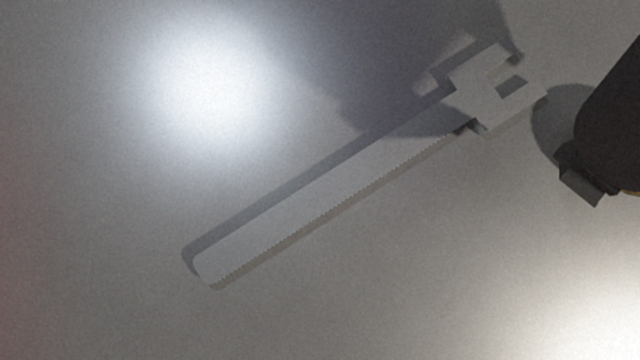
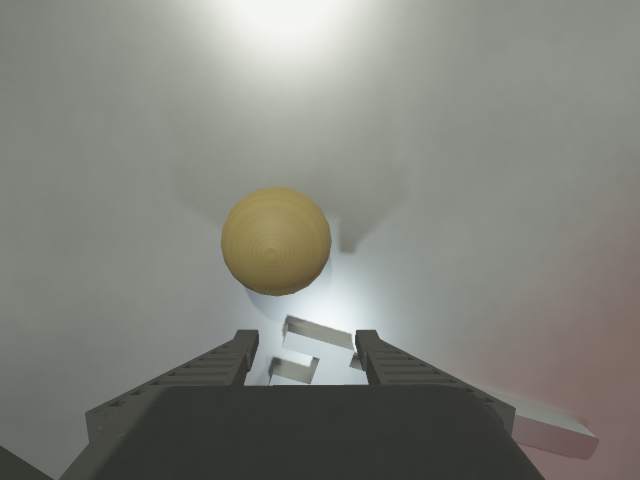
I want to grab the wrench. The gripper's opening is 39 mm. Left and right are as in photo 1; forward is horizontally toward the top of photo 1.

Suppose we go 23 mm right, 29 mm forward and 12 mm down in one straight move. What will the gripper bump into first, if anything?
Nothing
